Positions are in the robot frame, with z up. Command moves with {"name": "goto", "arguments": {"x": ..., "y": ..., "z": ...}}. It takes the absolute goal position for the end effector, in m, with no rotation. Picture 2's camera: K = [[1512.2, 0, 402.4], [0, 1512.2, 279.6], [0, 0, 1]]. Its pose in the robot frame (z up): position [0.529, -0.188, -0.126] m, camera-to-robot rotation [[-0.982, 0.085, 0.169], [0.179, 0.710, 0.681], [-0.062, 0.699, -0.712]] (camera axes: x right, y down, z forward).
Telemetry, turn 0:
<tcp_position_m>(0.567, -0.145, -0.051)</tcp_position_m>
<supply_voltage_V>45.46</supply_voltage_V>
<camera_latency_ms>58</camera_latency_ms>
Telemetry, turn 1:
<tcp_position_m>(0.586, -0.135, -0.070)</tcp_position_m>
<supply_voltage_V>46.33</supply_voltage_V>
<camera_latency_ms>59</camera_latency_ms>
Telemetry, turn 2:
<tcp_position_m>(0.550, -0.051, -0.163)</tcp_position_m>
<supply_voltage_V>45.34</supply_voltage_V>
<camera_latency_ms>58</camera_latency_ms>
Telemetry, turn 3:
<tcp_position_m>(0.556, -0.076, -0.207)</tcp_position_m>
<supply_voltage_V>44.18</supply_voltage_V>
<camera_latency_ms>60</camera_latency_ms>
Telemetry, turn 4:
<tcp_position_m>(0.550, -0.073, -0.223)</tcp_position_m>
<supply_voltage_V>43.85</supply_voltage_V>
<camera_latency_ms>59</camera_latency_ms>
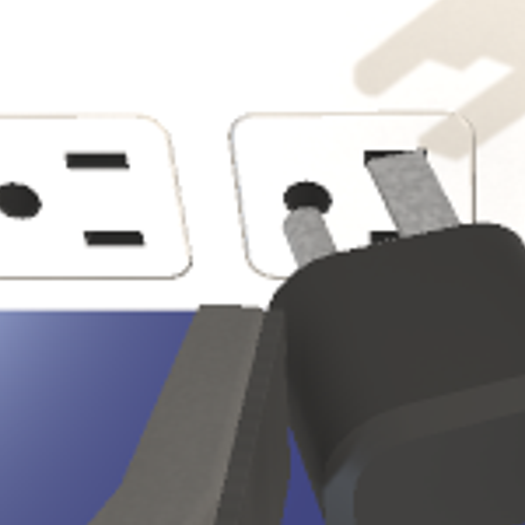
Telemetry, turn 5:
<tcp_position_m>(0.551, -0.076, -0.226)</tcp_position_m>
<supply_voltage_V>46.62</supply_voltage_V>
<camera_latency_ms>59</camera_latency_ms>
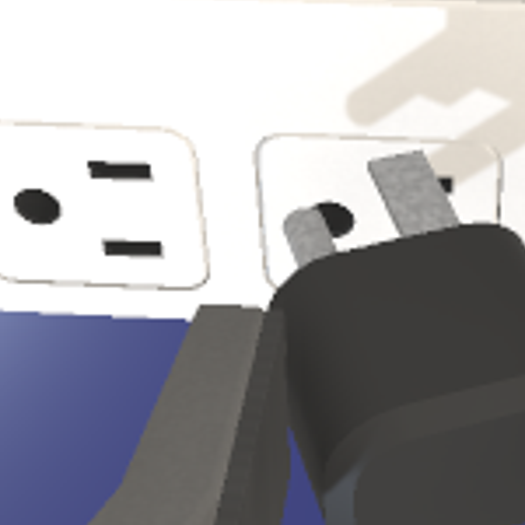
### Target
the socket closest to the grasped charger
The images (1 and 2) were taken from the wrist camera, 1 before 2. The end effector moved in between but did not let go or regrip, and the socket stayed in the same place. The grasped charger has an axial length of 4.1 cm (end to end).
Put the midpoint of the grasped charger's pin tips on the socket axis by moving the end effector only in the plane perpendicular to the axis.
{"name": "goto", "arguments": {"x": 0.550, "y": -0.067, "z": -0.226}}
